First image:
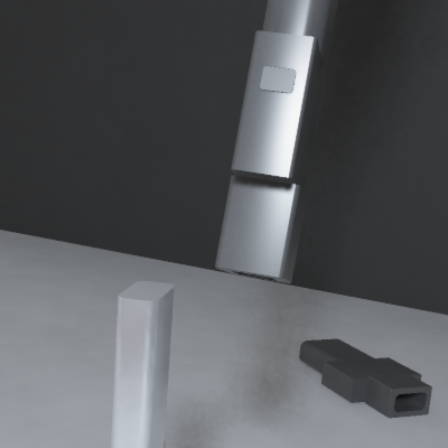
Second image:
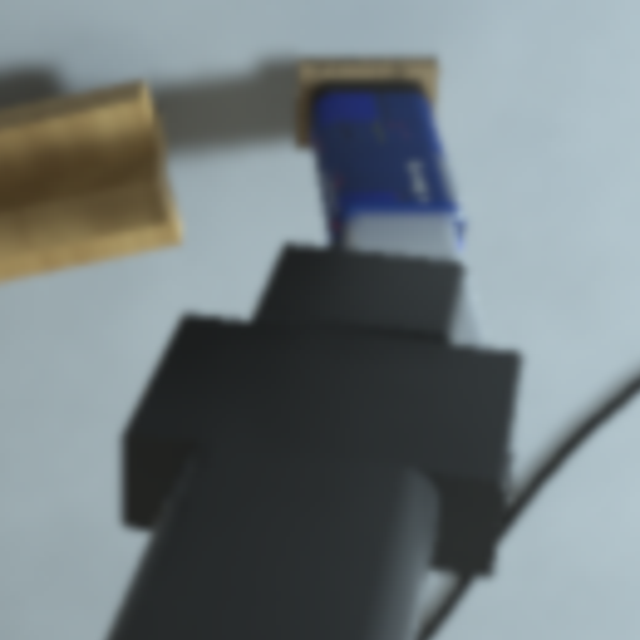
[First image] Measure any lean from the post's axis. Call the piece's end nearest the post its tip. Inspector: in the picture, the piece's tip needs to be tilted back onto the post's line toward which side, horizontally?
Right
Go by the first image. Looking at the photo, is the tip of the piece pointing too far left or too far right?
It's pointing too far left.
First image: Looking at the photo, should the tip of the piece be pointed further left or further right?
It should be pointed further right.
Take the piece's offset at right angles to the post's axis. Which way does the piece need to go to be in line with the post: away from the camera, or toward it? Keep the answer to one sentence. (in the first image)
It needs to go toward the camera.
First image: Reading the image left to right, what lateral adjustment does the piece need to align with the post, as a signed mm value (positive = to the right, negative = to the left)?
-26.8 mm
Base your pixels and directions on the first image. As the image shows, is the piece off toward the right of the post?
Yes
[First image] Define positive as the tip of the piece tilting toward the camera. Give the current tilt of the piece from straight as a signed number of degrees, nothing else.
13
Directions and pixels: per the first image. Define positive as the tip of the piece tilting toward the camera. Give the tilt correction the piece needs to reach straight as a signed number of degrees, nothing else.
-13
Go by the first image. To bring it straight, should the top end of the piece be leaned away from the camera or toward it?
Lean it 13 degrees toward the camera.
